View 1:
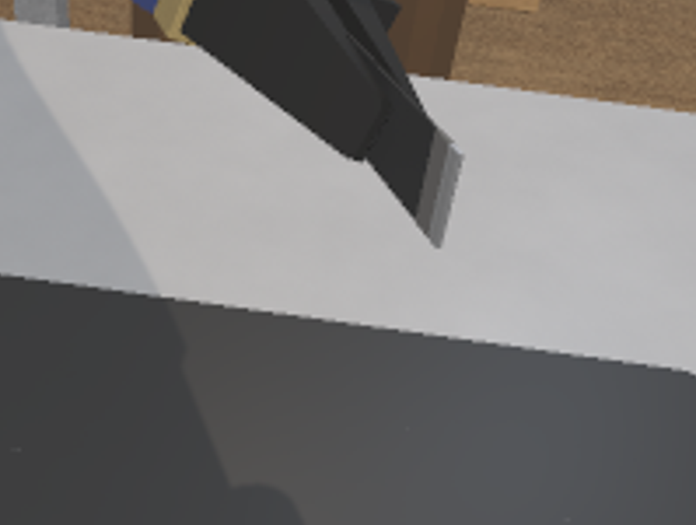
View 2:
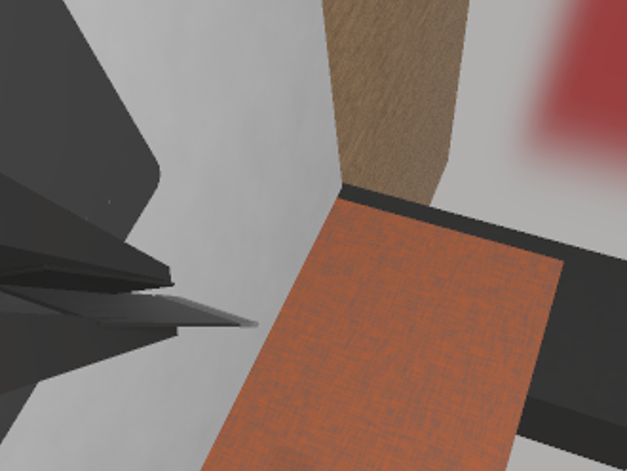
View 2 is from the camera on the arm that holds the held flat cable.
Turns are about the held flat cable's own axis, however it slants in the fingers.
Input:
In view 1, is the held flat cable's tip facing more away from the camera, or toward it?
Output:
Toward
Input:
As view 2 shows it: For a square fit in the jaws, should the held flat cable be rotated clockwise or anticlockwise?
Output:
Anticlockwise
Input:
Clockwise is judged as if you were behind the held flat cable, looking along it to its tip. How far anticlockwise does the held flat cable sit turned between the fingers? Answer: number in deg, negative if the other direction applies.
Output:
-23
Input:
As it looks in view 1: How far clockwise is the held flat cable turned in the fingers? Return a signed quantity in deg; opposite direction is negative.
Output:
-23
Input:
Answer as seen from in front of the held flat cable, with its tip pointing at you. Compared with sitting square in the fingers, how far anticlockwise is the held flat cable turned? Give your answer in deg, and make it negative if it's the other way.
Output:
23
